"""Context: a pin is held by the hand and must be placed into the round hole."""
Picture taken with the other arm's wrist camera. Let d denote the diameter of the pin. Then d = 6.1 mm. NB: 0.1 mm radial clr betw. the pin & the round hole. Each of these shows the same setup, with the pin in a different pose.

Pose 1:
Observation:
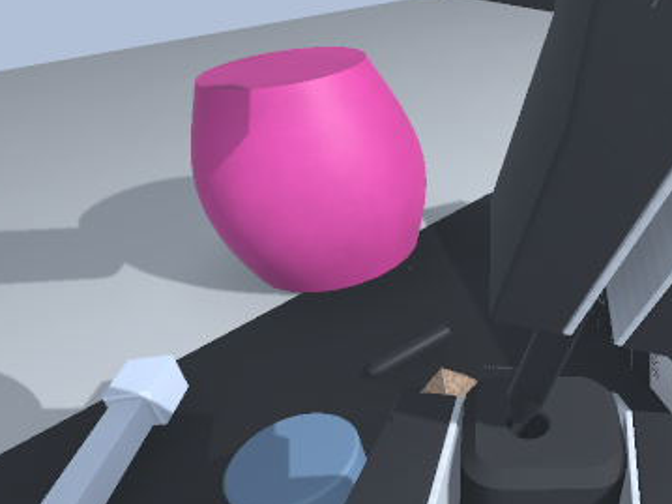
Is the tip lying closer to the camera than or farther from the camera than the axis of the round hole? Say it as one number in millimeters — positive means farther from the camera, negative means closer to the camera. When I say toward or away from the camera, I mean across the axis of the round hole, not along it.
-0.5
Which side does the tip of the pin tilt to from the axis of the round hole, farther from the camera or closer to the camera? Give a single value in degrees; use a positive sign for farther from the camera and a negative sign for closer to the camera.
-3
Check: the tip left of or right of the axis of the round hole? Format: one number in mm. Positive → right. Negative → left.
-1.7
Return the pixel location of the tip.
x=517, y=416
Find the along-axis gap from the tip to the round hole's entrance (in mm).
1.7 mm

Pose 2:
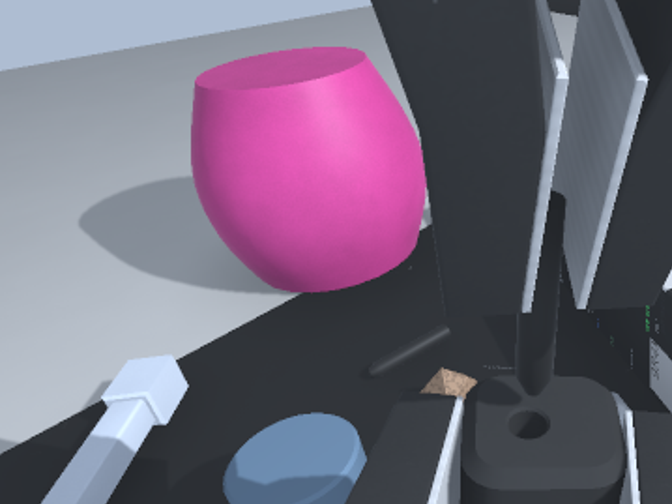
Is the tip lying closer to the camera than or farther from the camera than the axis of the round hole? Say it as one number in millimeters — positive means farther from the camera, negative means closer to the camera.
3.9
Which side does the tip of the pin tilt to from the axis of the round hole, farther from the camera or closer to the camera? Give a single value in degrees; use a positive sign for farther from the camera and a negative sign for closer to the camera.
2
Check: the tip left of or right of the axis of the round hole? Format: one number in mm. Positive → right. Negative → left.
0.4
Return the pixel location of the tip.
x=533, y=389
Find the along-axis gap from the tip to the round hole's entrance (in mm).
3.7 mm

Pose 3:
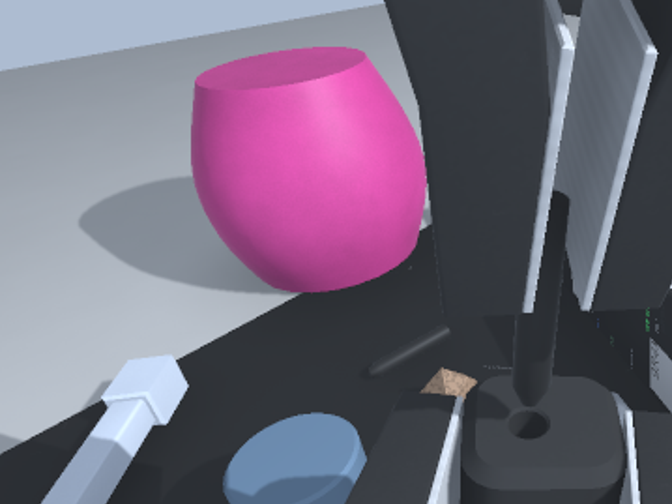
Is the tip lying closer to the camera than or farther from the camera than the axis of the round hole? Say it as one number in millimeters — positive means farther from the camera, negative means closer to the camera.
0.0
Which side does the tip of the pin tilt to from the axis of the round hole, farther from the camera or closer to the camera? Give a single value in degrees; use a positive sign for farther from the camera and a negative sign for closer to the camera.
0
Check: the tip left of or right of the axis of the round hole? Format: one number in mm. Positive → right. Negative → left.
0.0
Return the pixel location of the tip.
x=529, y=400
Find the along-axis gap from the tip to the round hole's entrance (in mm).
4.9 mm

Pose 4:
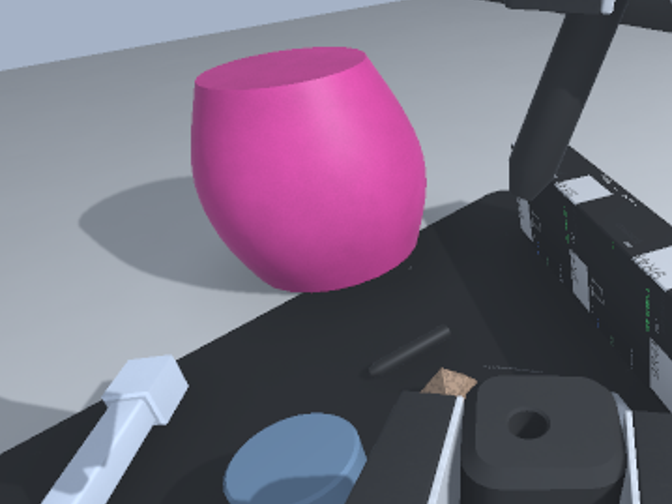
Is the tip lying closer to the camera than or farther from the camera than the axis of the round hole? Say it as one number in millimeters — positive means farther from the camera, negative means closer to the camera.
-0.9
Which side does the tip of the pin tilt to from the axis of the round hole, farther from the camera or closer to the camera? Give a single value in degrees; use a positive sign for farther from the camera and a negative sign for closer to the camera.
-13
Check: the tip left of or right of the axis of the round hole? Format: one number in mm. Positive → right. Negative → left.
-3.3
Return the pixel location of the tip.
x=520, y=195
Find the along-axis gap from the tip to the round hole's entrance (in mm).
40.5 mm

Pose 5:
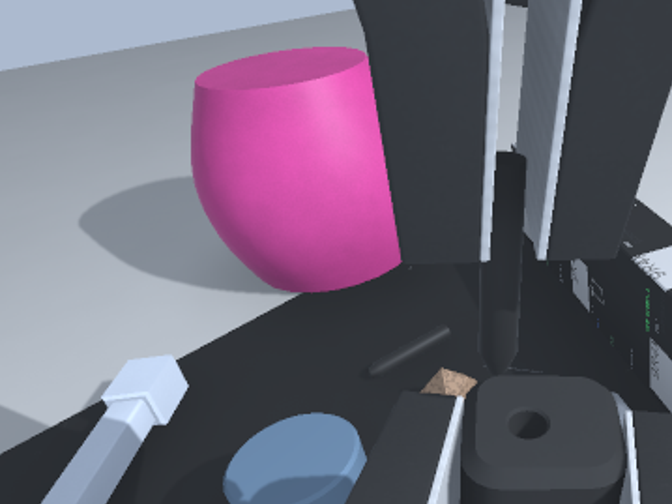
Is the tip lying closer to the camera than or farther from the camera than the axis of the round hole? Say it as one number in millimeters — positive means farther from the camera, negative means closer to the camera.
4.1
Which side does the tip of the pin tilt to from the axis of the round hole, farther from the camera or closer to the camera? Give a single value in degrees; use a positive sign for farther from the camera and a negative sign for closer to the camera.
-4
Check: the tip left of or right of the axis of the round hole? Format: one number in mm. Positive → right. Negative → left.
-5.4
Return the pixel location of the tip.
x=497, y=369
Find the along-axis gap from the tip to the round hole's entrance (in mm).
7.4 mm
